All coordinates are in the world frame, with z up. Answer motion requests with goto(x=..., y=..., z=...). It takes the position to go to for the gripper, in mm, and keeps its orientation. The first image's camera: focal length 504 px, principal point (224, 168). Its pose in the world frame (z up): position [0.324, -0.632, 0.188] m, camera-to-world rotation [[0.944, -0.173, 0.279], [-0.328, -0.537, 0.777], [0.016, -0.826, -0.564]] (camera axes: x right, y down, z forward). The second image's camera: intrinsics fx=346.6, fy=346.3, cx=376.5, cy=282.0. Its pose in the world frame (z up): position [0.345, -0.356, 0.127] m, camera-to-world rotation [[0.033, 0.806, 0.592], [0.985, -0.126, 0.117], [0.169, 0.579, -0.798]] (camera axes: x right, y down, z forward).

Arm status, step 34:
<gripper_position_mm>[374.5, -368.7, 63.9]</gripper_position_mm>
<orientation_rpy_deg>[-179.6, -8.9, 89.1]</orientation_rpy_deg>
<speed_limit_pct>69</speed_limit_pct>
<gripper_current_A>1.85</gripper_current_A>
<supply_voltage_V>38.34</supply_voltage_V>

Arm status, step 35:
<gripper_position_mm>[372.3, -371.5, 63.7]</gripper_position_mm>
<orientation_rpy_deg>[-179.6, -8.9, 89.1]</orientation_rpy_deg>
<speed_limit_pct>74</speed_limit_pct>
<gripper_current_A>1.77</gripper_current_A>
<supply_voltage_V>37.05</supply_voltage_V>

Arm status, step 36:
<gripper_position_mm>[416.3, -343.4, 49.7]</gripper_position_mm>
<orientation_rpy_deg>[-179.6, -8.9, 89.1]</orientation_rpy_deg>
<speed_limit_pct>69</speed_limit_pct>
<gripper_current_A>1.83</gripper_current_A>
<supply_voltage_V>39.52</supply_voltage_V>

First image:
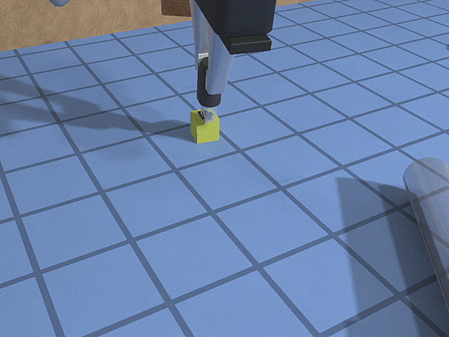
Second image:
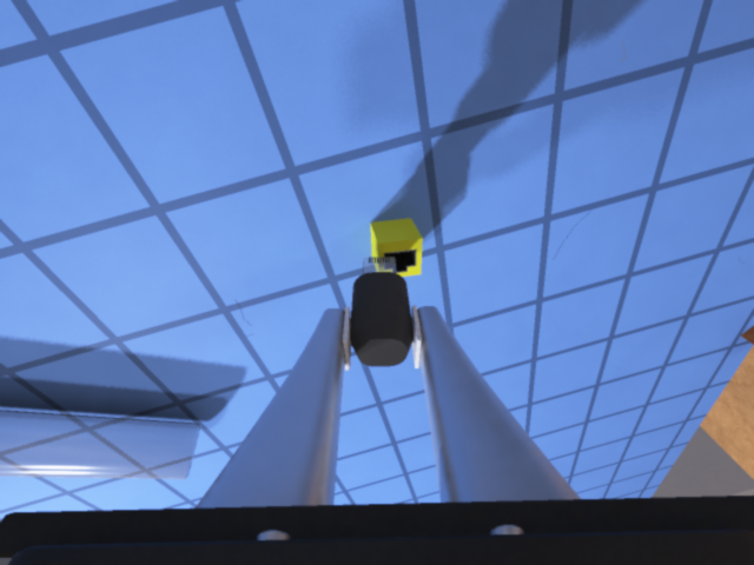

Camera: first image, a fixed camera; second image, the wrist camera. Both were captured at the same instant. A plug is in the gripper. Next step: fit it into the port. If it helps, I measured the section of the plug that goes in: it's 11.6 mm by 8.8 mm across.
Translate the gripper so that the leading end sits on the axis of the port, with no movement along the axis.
goto(x=416.7, y=-334.8, z=49.7)
